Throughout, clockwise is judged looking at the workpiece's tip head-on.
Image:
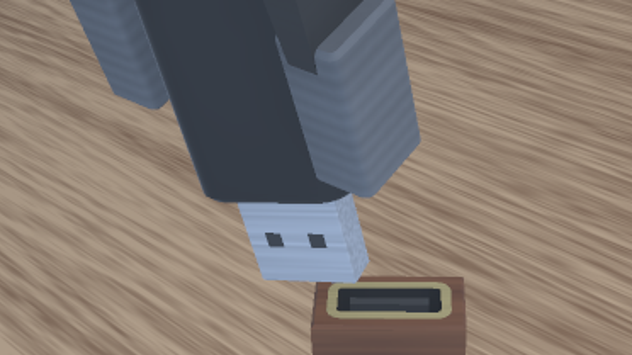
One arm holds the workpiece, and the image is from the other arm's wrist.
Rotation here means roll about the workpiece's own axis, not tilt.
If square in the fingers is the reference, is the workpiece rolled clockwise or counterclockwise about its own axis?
clockwise
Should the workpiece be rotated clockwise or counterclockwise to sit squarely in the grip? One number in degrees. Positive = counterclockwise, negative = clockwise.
+17
